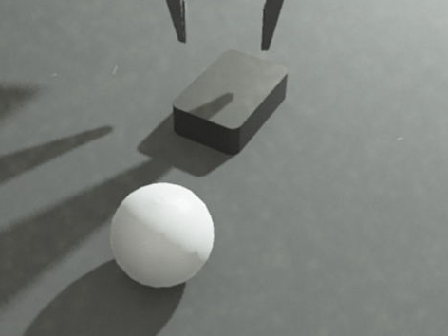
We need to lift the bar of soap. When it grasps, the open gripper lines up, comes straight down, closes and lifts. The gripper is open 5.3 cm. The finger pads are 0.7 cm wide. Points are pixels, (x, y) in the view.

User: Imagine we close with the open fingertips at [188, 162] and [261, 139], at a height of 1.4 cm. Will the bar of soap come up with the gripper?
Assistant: No
